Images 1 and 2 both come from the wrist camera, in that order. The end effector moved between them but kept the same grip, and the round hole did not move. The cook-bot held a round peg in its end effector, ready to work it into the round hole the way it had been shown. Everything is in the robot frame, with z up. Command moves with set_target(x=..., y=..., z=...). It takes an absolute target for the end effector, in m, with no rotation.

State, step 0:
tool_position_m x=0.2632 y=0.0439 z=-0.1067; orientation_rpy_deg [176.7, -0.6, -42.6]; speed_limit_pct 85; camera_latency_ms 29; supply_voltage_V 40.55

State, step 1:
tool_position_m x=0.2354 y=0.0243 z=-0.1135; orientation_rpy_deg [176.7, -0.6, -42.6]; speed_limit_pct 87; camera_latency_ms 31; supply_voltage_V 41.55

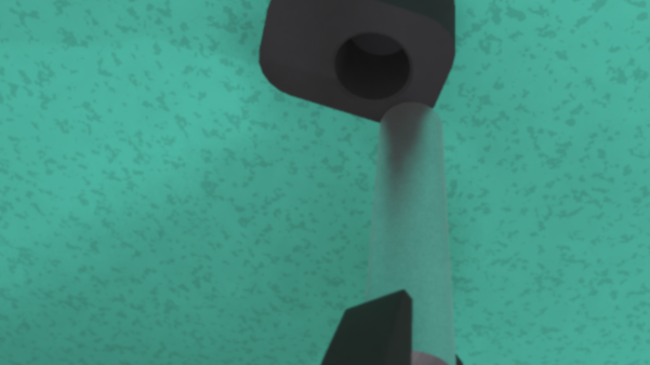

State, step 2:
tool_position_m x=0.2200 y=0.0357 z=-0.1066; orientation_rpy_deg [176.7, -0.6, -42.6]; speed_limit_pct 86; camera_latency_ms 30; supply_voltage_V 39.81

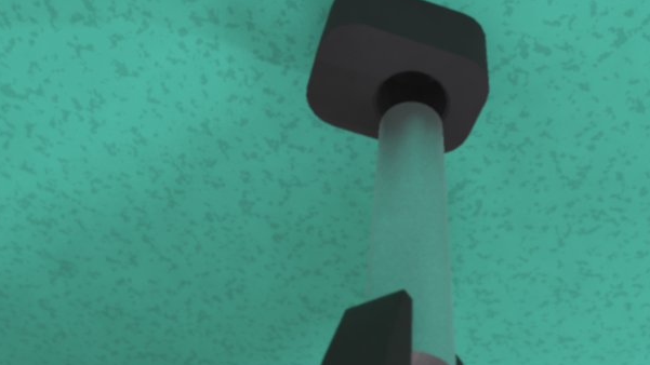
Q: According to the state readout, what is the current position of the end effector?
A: x=0.2200 y=0.0357 z=-0.1066
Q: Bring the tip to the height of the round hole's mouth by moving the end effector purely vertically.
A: set_target(x=0.2200, y=0.0357, z=-0.1142)
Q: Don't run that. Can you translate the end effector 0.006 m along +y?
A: set_target(x=0.2200, y=0.0417, z=-0.1066)
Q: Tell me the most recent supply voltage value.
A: 39.81 V
